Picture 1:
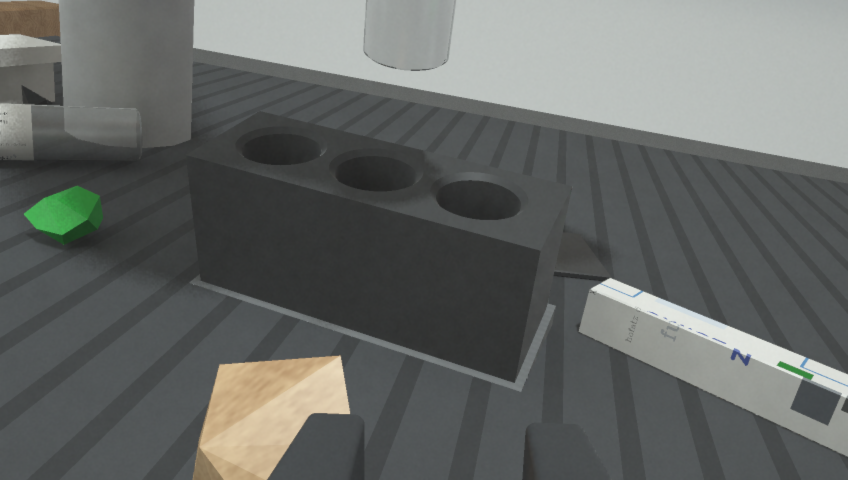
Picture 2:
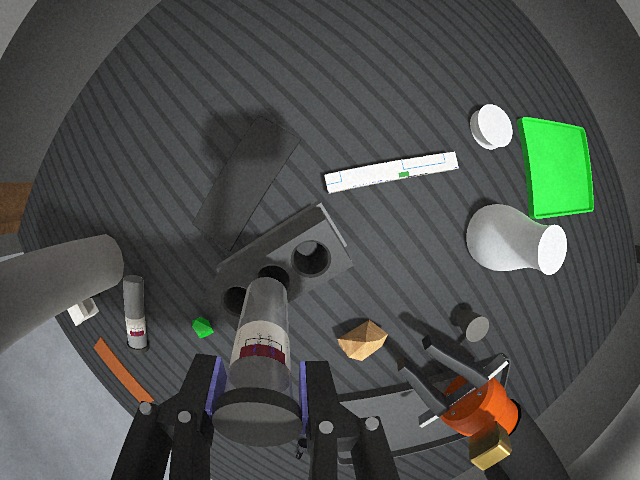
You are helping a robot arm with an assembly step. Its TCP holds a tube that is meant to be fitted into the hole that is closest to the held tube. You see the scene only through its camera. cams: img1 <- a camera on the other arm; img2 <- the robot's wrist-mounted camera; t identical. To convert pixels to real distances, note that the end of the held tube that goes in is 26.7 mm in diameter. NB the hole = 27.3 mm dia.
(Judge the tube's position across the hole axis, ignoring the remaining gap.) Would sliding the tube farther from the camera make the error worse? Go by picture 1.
Yes
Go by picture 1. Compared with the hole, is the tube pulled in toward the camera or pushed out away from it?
Pushed out
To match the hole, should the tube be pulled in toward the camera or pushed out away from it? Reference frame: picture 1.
Pulled in
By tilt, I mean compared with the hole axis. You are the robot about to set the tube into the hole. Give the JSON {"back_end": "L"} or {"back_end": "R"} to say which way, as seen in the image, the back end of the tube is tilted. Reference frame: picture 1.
{"back_end": "R"}
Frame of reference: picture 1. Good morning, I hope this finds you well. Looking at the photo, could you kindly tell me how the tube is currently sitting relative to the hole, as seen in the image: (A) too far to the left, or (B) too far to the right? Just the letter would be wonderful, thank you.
B
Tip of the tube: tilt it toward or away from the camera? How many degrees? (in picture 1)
Toward, 3°
